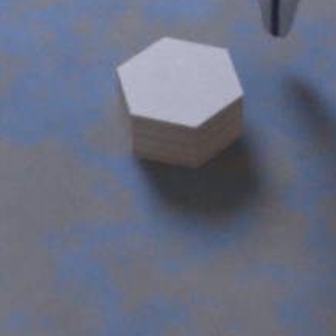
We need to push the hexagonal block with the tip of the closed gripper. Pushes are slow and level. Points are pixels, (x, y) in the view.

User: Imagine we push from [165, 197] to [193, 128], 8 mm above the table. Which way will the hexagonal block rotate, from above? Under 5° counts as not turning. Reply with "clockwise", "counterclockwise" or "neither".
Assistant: counterclockwise
